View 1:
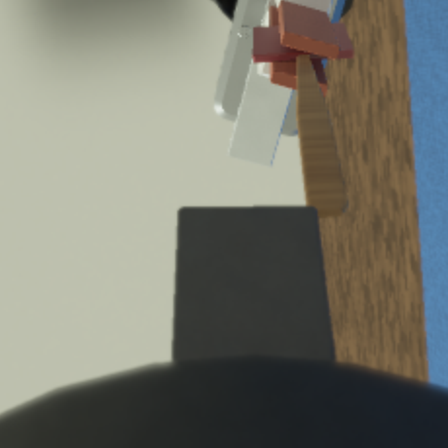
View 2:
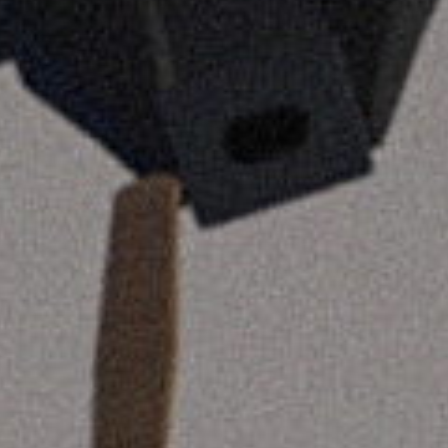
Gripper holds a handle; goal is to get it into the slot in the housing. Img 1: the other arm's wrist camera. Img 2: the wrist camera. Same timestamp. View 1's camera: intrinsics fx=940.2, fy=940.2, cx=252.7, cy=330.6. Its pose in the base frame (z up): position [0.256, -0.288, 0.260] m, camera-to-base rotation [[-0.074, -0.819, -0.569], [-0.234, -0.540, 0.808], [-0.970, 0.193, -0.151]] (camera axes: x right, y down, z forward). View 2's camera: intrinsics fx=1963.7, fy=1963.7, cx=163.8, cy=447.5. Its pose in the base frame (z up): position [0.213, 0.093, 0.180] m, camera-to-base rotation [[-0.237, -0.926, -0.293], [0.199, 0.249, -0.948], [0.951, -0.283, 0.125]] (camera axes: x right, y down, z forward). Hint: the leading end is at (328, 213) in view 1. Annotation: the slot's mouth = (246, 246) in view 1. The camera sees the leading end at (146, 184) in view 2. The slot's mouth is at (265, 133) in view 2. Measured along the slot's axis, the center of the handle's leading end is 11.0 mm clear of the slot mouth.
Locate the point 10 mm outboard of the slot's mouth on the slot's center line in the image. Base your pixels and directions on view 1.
(245, 210)
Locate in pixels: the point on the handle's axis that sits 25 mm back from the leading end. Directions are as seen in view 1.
(321, 167)
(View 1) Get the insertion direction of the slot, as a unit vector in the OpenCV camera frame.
[0.03, 0.71, -0.70]
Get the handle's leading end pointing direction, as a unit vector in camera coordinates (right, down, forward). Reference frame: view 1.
[-0.01, 0.49, -0.87]
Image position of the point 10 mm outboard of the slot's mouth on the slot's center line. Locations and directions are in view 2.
(265, 131)
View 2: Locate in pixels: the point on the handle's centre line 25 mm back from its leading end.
(142, 245)
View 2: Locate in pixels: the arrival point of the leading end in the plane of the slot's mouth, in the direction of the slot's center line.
(152, 184)
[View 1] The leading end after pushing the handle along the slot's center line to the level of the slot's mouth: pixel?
(334, 252)
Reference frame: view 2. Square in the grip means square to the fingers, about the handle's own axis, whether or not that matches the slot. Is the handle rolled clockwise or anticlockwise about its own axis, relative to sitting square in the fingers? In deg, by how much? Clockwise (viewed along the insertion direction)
18 degrees clockwise
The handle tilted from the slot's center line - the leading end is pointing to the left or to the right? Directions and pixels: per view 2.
left
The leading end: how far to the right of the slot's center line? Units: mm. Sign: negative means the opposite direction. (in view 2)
-14.2
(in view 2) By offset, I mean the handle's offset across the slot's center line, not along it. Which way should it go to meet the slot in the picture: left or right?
Right
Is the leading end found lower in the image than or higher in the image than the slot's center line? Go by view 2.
lower
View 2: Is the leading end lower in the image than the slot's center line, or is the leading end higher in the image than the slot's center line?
lower
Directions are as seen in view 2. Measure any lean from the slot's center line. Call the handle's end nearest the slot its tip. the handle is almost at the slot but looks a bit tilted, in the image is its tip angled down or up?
its tip is angled up.
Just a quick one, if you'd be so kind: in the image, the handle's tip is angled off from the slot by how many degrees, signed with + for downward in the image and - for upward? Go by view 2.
-15°
